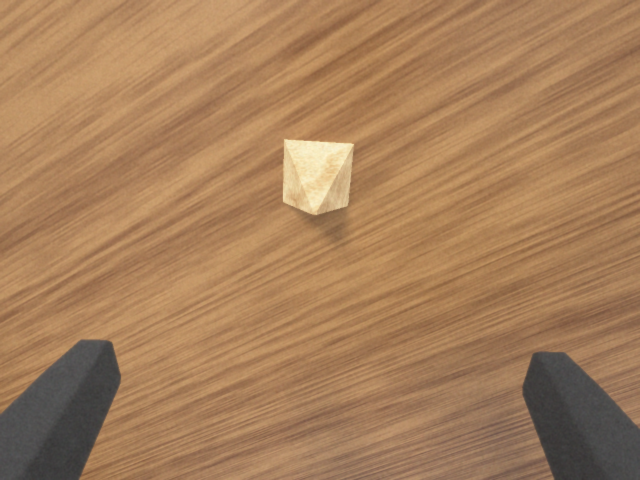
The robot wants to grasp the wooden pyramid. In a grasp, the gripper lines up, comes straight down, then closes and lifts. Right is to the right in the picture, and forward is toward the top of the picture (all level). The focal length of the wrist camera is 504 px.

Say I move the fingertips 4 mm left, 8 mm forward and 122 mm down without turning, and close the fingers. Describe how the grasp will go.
The fingers miss it, and close on air.

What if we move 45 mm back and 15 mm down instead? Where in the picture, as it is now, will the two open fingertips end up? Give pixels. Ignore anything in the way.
(160, 424) and (484, 433)

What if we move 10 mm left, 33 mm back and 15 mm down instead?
(124, 402) and (459, 411)
